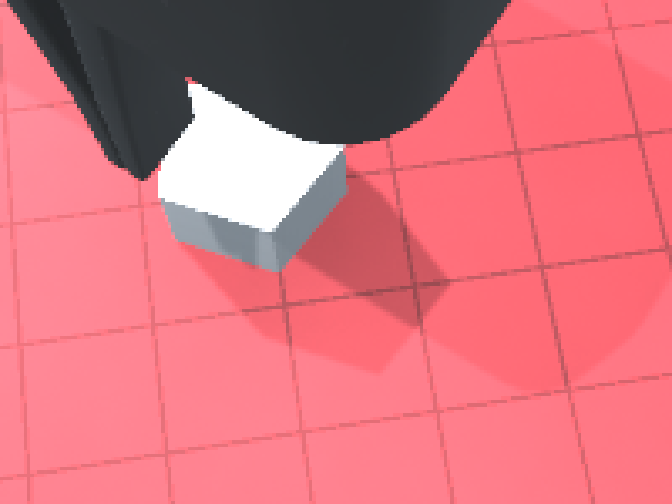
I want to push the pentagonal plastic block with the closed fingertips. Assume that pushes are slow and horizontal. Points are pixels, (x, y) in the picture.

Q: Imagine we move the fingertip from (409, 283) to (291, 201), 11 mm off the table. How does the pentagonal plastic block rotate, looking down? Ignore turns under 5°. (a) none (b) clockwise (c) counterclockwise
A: a
